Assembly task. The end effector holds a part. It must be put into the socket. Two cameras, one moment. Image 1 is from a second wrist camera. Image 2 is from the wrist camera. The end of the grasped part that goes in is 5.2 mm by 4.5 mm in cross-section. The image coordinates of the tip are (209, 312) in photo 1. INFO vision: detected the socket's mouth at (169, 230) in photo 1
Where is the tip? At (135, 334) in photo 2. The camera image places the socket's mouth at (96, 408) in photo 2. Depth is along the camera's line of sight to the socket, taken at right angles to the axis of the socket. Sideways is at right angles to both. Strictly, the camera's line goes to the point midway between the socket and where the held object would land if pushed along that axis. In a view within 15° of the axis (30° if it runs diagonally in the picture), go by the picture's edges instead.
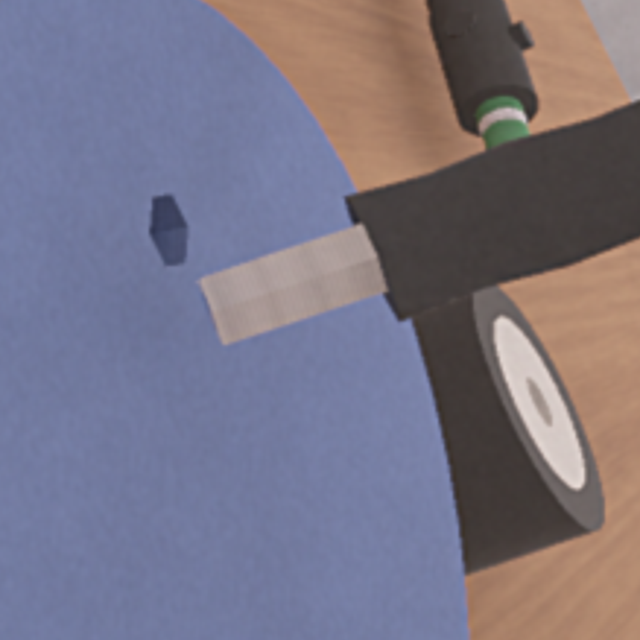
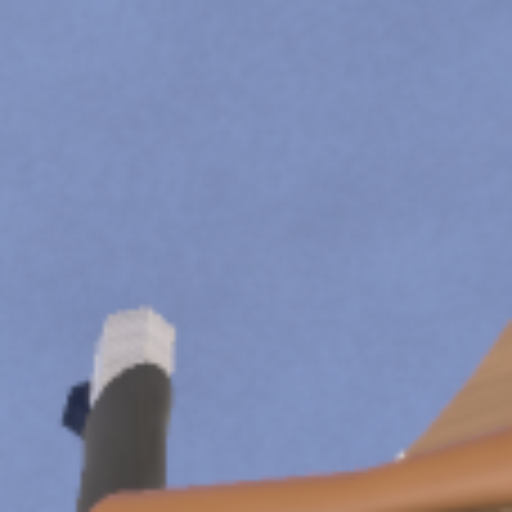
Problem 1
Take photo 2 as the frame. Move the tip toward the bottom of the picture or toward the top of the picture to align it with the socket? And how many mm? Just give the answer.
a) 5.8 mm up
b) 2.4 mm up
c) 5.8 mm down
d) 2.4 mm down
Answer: c

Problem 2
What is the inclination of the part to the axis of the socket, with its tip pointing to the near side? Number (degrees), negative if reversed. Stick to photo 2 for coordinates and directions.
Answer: -14

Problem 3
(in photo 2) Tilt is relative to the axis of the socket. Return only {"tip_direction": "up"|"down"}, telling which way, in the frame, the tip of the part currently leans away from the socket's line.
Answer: {"tip_direction": "up"}

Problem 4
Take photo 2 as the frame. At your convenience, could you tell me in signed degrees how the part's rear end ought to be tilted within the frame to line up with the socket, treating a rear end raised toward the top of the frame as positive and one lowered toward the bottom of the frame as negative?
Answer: +30°
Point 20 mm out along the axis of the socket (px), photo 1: (458, 180)
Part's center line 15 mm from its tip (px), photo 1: (436, 236)
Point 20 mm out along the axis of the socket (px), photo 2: (237, 481)
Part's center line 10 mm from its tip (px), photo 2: (128, 413)
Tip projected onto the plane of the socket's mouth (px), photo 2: (113, 325)
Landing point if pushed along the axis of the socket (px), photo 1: (164, 318)
